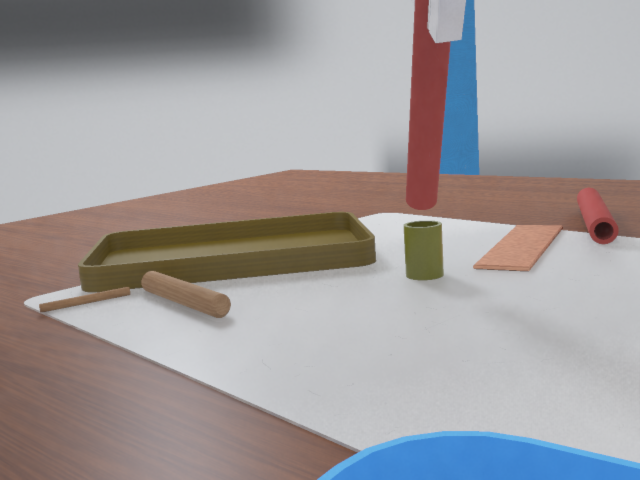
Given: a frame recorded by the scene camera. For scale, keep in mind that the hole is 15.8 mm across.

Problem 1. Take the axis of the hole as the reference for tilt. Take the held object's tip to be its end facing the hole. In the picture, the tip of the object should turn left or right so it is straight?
right
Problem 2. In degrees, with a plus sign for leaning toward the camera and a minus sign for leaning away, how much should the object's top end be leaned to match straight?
-33°
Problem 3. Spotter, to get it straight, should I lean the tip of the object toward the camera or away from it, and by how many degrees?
Toward the camera, 33°
